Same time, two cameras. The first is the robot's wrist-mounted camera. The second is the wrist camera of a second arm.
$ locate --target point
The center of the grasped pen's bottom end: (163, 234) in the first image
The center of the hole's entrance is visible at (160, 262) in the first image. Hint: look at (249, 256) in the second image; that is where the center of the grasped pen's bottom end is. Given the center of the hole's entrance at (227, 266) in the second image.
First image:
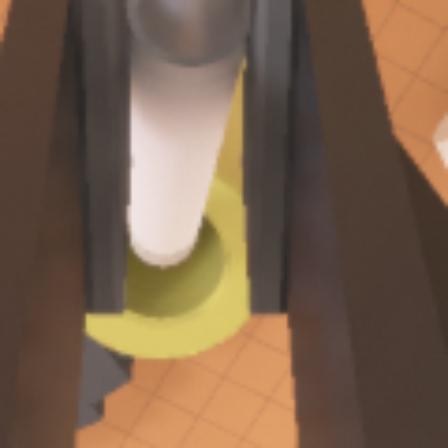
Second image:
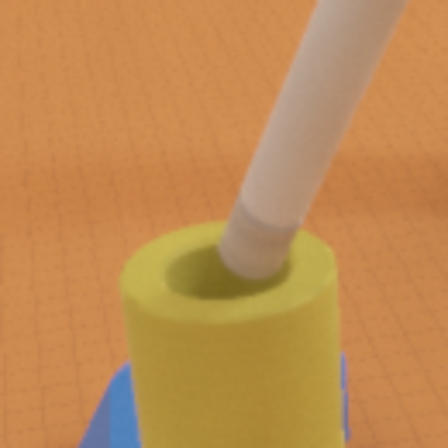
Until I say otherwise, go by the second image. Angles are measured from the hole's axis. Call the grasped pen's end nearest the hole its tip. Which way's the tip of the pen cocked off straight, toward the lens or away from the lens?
Away
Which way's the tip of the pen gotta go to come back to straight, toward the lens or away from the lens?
Toward
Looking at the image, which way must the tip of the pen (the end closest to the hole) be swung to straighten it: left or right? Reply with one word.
right
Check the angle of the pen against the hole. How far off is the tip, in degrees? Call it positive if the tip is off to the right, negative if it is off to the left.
-16.9°
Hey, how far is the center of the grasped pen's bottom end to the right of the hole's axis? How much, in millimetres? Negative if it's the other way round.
3
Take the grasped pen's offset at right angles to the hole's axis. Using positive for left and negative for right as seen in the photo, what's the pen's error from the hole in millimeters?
-3 mm
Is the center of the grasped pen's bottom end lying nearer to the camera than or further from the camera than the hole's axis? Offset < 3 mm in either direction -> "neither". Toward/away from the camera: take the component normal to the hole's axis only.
nearer
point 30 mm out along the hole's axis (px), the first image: (155, 397)
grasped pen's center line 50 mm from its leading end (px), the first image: (173, 143)
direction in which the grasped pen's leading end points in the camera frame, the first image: [-0.03, 0.24, 0.97]
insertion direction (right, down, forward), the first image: [0.00, -0.32, 0.95]
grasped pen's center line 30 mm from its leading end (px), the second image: (329, 74)
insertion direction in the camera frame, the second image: [0.06, 0.82, 0.57]
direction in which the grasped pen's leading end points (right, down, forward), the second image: [-0.27, 0.46, 0.85]
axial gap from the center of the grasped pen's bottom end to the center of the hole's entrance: 3 mm
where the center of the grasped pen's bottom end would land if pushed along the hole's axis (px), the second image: (251, 281)
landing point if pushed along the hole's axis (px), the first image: (163, 222)
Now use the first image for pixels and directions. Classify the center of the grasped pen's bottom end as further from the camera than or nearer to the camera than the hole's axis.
nearer
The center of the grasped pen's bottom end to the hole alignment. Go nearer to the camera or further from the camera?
further
